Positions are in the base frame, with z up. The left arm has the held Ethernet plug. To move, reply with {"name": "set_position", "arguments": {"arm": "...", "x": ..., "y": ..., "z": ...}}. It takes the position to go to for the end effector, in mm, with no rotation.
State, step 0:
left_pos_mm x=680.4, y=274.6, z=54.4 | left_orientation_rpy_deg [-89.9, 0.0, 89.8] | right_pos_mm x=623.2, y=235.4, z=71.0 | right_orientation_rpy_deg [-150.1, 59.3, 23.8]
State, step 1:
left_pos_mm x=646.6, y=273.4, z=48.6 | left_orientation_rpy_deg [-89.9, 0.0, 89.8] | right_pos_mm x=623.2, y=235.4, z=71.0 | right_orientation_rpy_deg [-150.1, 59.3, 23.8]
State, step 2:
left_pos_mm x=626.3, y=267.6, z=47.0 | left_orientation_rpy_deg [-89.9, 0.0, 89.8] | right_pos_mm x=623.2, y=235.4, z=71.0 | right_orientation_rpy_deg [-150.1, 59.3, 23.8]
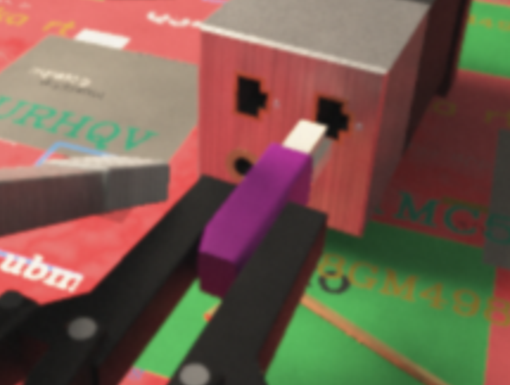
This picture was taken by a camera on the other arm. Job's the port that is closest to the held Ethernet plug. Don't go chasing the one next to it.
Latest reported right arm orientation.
[-150.1, 59.3, 23.8]
